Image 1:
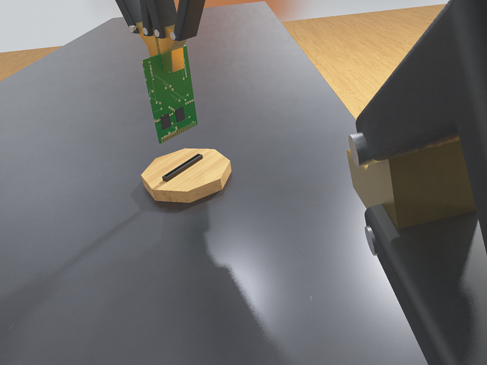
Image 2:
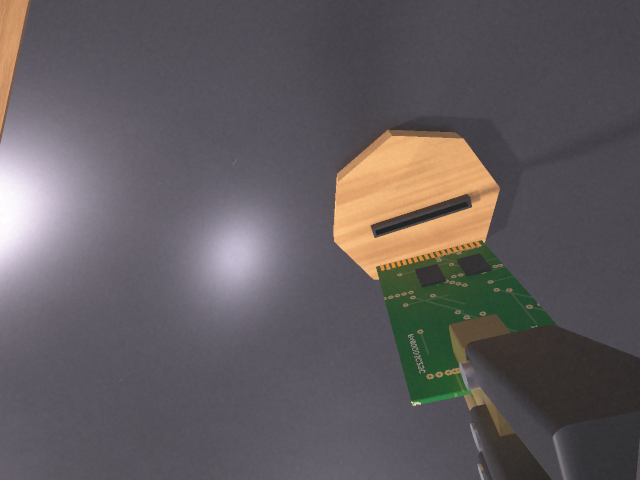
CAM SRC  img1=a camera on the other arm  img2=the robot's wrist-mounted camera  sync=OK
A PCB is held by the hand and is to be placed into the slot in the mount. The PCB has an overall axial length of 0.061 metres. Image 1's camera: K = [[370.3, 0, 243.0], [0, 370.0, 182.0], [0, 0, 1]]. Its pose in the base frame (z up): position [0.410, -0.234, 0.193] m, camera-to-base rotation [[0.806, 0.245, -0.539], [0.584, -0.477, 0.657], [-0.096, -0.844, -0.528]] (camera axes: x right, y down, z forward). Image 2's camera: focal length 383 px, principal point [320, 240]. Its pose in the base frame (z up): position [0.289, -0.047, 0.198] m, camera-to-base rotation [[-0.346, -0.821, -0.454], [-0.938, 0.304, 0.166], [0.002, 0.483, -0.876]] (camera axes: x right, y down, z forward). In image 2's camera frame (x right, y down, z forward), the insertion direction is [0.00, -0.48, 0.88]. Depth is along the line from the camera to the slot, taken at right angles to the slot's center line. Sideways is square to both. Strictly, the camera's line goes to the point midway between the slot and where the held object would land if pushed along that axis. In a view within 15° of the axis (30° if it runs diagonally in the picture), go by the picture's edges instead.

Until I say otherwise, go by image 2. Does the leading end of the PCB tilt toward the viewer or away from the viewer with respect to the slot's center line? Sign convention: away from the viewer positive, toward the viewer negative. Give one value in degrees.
3.3
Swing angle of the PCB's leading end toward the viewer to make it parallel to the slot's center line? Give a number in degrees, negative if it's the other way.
3.3
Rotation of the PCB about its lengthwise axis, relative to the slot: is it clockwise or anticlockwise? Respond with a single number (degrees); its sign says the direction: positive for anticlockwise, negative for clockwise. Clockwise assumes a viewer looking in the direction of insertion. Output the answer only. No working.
-3.8
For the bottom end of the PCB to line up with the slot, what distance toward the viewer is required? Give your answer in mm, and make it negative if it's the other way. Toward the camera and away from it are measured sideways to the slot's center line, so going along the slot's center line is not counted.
0.6
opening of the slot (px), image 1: [182, 164]
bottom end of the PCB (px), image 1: [179, 133]
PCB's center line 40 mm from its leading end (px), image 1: [170, 82]
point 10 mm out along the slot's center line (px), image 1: [180, 153]
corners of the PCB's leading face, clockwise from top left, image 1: [159, 143], [196, 124], [197, 124], [160, 144]
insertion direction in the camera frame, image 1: [0.10, 0.84, 0.53]
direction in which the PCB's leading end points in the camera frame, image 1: [0.06, 0.82, 0.57]
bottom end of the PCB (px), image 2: [428, 255]
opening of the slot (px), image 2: [421, 218]
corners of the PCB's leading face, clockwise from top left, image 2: [375, 266], [481, 239], [481, 243], [376, 270]
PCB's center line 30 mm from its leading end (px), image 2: [454, 303]
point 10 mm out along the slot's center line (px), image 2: [427, 229]
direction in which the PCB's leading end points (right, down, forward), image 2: [0.00, -0.43, 0.90]
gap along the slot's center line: 25.2 mm
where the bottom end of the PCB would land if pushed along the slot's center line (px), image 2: [413, 223]
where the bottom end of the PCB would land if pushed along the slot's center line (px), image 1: [185, 162]
